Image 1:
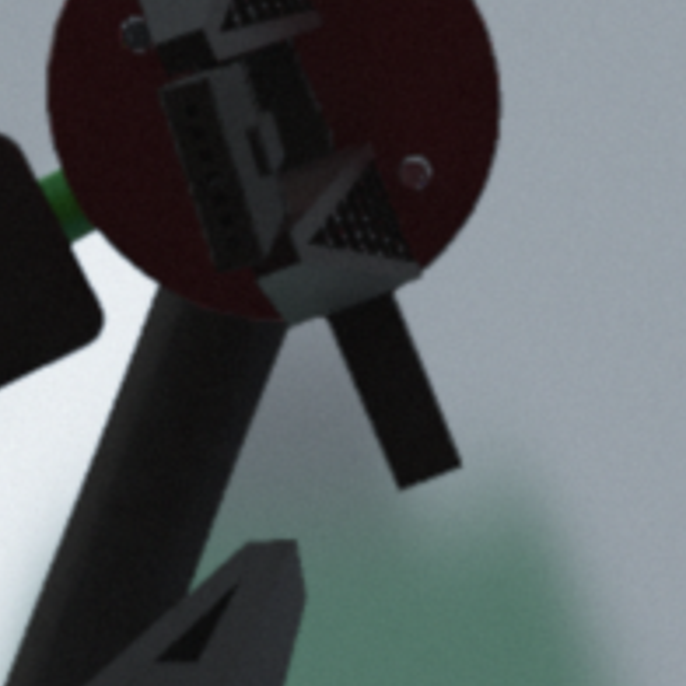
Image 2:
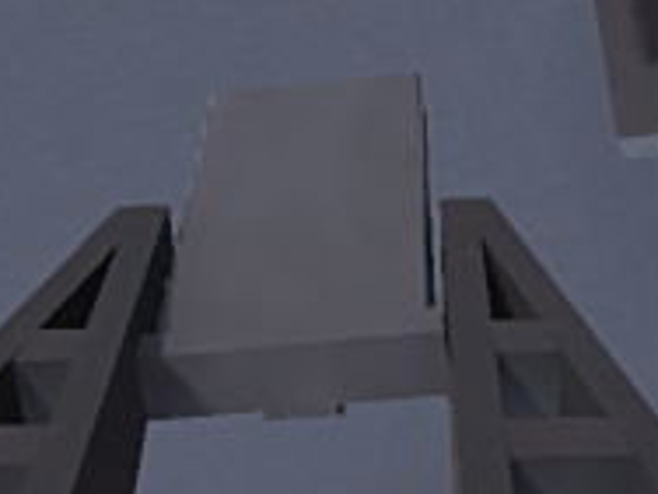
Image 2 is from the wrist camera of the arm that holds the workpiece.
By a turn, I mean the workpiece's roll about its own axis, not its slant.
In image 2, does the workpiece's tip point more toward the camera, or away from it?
Away
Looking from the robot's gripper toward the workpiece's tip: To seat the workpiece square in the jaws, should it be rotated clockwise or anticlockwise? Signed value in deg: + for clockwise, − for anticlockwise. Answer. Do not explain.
5.7
